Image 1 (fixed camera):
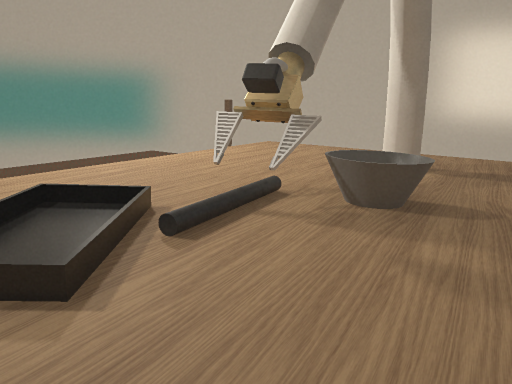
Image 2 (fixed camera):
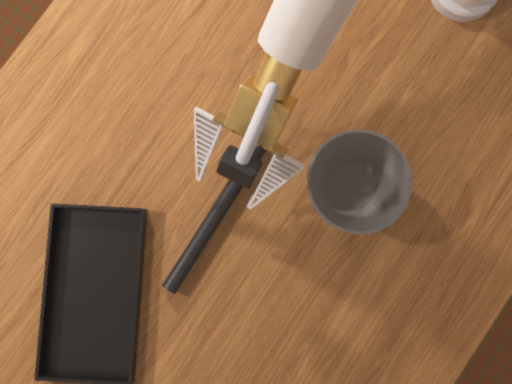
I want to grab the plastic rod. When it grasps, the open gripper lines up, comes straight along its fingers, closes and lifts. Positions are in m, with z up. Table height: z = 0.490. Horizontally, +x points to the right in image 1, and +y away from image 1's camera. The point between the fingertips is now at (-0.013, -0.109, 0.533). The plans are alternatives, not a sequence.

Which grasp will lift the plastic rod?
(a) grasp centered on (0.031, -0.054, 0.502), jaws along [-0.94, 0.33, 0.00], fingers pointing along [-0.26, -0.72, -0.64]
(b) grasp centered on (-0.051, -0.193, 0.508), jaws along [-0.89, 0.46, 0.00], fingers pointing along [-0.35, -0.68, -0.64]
(a)
